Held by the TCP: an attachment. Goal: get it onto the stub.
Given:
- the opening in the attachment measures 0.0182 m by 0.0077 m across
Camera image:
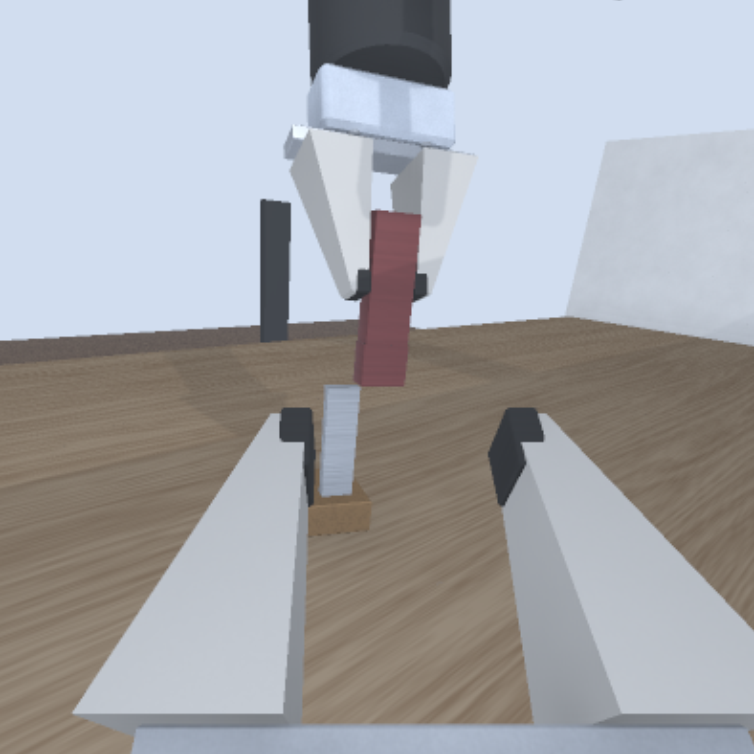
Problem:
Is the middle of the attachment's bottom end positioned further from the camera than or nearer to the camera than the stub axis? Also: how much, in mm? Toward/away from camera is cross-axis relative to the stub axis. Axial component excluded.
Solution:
Can't tell exactly from this view: somewhere between 12.0 mm nearer and 3.0 mm further. A closer look or another angle would help.
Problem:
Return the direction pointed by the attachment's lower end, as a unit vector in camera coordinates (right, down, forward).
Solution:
[-0.07, 0.94, 0.34]
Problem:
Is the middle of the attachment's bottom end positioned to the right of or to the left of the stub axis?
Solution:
right
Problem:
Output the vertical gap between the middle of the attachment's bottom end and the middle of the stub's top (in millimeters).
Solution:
4.4
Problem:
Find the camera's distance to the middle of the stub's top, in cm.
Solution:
25.3 cm
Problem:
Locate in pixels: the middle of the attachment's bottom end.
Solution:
(378, 383)
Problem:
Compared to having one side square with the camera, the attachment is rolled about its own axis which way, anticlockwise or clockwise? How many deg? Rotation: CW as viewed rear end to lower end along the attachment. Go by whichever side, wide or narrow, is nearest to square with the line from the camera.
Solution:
24° anticlockwise
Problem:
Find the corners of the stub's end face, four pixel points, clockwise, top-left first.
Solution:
(324, 384), (356, 384), (360, 387), (328, 388)
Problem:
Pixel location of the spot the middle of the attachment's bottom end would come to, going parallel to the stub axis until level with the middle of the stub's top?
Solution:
(377, 392)
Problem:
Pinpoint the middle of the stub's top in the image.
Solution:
(342, 386)
